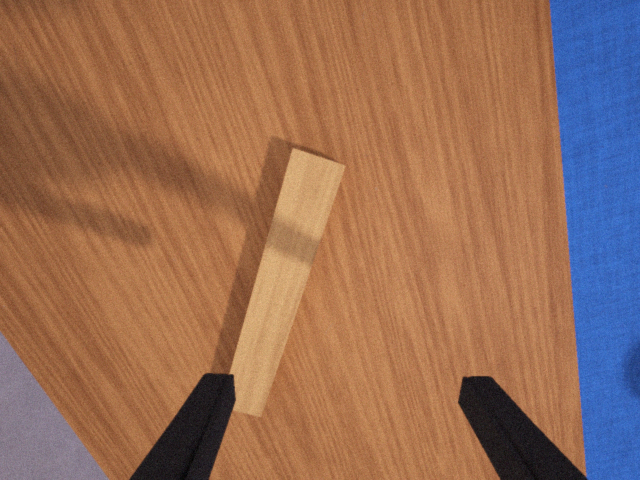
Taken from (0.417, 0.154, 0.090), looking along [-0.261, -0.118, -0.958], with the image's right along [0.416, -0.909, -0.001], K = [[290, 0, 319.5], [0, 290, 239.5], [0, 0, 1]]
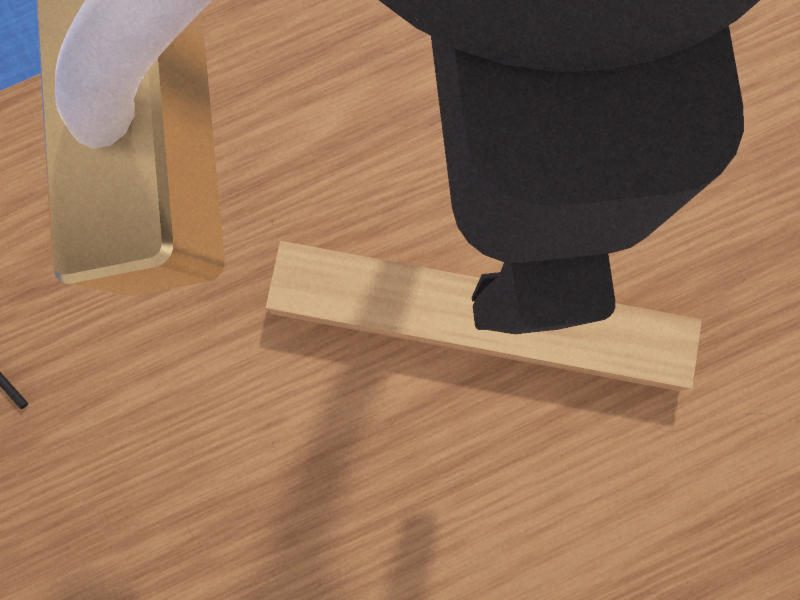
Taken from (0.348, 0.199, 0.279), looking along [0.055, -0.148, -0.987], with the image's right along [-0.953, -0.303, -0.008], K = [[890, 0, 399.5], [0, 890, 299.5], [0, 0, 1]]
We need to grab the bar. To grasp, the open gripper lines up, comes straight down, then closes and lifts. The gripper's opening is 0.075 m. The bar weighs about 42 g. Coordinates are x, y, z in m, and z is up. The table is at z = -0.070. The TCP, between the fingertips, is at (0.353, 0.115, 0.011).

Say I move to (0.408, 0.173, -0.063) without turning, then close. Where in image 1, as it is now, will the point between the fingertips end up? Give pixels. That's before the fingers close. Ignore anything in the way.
(278, 155)

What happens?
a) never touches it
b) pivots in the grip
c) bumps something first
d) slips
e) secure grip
e
